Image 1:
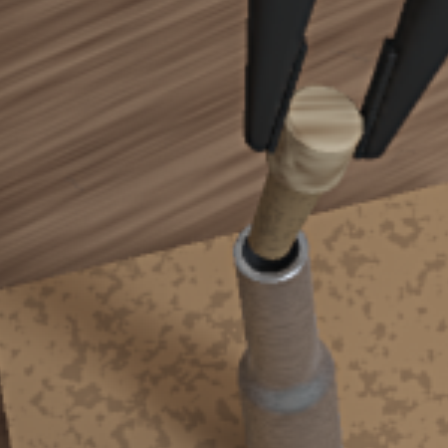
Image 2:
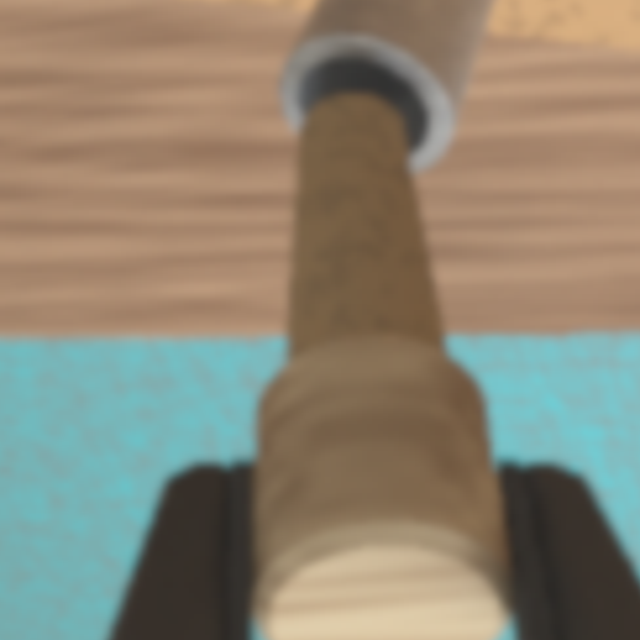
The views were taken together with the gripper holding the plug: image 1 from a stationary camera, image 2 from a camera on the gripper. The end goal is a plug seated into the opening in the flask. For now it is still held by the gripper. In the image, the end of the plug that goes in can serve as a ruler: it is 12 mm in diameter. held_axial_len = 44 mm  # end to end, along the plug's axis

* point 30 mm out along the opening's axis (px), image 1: [261, 169]

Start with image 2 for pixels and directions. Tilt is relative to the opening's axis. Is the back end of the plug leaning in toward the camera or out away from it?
toward

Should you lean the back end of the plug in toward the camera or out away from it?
away
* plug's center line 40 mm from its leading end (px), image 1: [319, 127]

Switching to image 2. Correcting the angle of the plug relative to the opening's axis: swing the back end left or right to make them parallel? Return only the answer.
left

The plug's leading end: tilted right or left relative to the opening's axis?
left
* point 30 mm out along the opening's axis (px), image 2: [252, 382]
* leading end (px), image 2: [351, 133]
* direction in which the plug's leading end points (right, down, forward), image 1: [-0.31, 0.69, 0.65]
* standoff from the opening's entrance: 3.1 mm
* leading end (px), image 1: [269, 240]
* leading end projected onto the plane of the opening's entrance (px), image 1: [270, 248]
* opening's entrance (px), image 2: [362, 110]
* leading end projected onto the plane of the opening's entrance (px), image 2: [361, 110]
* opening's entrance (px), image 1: [270, 248]

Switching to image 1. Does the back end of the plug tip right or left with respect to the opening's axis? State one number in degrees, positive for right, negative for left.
19

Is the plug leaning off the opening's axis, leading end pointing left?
yes
